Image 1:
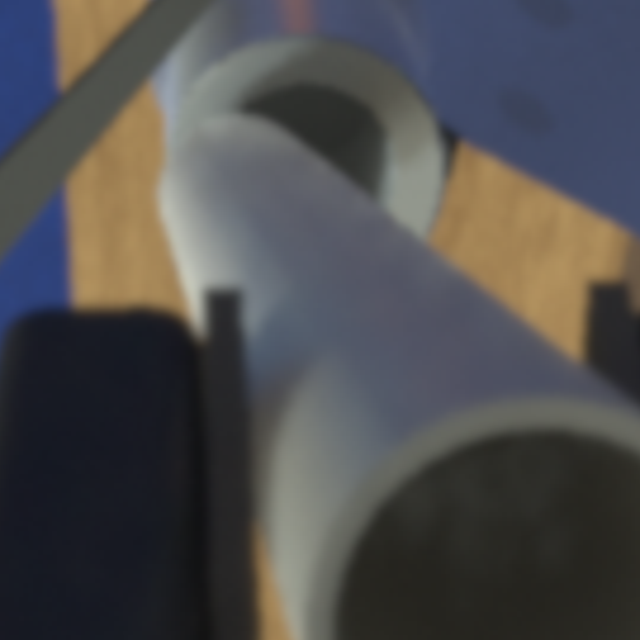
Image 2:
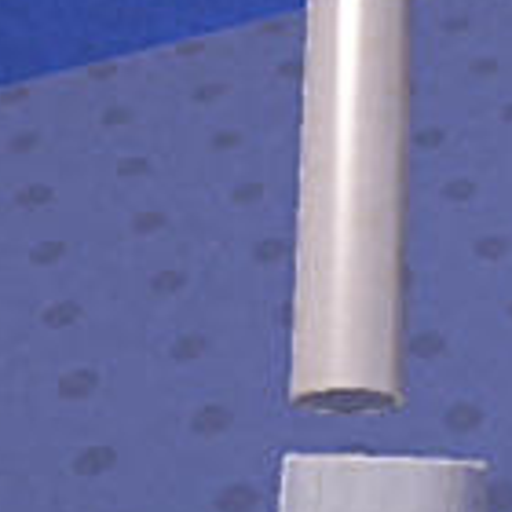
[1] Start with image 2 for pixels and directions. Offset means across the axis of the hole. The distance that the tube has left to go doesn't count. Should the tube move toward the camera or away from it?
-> away
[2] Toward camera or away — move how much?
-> 2 mm away from the camera.
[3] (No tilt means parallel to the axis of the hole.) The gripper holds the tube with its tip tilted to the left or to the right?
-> The tip is tilted to the right.
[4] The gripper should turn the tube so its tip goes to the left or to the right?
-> So the tip goes to the left.
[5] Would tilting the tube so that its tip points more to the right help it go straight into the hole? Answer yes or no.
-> no
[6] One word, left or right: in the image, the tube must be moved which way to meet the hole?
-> right
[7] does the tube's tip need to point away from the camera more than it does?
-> yes
